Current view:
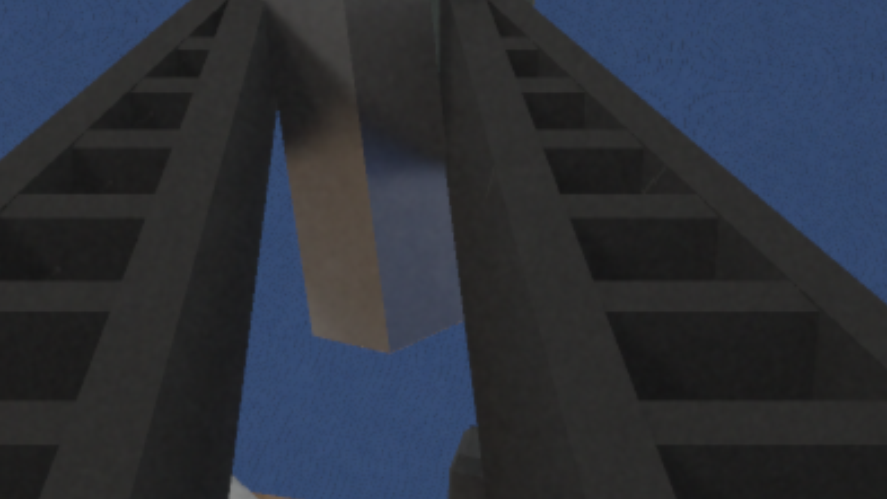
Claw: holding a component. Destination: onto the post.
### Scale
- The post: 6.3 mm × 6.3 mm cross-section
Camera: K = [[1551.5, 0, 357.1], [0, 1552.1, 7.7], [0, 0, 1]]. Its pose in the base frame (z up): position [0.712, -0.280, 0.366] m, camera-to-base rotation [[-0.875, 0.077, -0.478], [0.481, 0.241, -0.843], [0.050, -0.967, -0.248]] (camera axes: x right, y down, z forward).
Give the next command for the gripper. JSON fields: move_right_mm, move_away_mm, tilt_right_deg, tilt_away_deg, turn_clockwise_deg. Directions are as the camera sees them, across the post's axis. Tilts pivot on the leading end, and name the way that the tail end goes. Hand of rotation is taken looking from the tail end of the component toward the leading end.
{"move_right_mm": 9.3, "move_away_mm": -2.3, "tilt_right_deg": 8, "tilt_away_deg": 5, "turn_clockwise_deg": 17}

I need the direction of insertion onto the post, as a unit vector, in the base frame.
[-0.05, -0.04, -1.00]

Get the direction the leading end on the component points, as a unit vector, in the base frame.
[-0.21, -0.04, -0.98]

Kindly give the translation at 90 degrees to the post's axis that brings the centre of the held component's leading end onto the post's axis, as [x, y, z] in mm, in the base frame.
[-6.6, 7.0, 0.0]

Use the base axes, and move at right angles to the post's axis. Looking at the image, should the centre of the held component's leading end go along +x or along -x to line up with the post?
-x
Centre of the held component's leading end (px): (388, 305)
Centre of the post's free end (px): (495, 445)
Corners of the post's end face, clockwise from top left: (470, 423), (532, 434), (520, 469), (457, 457)
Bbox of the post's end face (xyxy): [457, 423, 532, 469]
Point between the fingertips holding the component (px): (357, 37)
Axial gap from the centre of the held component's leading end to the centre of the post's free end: 11 mm
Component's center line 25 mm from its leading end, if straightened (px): (398, 16)
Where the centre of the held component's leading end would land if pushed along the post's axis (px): (384, 423)
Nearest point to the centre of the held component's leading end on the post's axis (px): (502, 326)
